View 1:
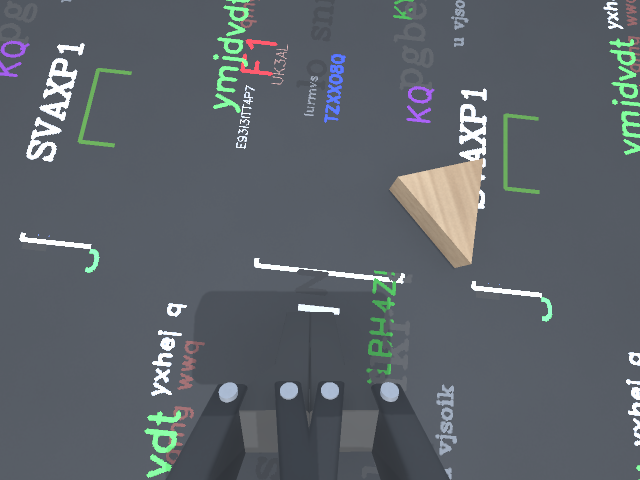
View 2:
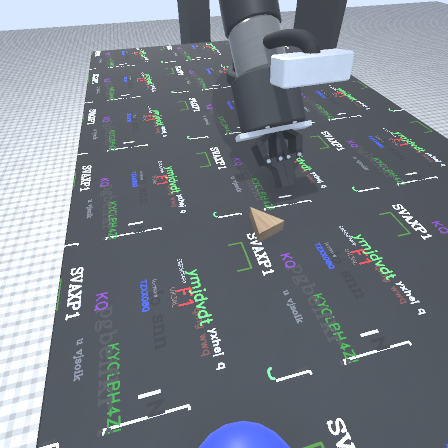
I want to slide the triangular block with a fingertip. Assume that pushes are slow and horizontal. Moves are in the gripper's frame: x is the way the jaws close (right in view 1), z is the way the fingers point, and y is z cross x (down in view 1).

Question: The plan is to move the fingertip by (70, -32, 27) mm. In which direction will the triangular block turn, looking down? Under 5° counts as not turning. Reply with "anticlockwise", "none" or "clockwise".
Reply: anticlockwise

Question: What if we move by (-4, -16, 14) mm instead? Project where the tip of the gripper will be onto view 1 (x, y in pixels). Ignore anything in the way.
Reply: (299, 272)
